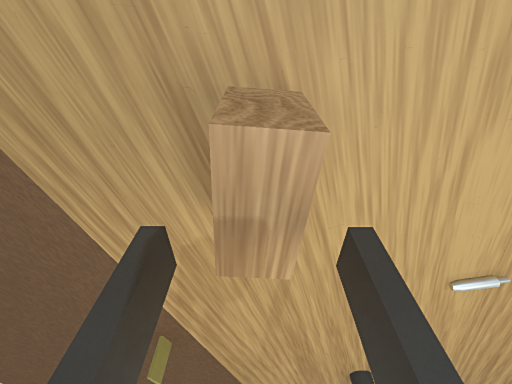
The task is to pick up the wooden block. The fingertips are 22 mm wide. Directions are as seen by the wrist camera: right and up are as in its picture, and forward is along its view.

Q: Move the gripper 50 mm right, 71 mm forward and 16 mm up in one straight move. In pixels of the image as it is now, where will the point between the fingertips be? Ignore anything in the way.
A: [327, 199]

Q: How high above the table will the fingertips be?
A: 3 mm

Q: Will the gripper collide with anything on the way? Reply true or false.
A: true
